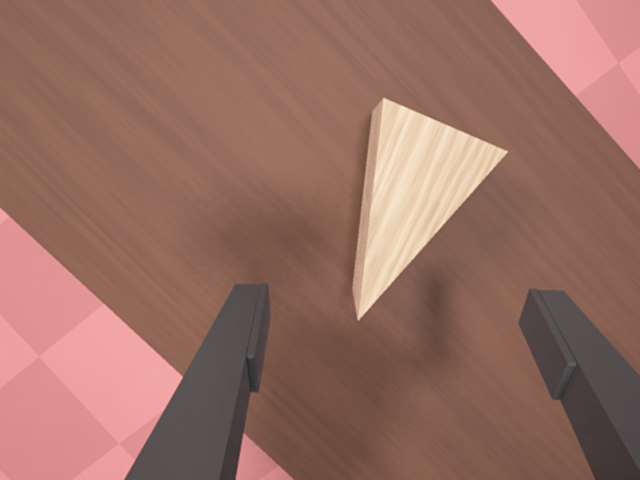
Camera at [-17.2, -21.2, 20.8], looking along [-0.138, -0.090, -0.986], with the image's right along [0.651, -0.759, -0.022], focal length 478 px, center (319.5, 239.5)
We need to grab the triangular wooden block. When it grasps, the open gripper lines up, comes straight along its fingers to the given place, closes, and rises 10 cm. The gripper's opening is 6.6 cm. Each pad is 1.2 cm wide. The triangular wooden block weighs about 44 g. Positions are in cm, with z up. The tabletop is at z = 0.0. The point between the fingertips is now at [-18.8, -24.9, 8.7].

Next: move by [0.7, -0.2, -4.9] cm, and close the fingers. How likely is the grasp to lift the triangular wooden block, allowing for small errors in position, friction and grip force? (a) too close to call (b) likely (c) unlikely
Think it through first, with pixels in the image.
Open fingertips: [303, 251] and [487, 254]
Their height above the table: 3.9 cm
Way in: clear.
The fingers overlap it by 0.8 cm from their tips.
Width at the pads: 2.1 cm
Once gripped, the pads press on it about 15° from head-on.
Weight: about 44 g
Center of mass: [405, 189]
The pads can hold that.
Answer: b

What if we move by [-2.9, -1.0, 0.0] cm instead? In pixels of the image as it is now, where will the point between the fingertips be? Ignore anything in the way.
[351, 405]

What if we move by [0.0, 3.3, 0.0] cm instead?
[299, 221]

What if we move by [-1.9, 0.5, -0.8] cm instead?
[334, 331]

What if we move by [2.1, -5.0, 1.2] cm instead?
[615, 386]
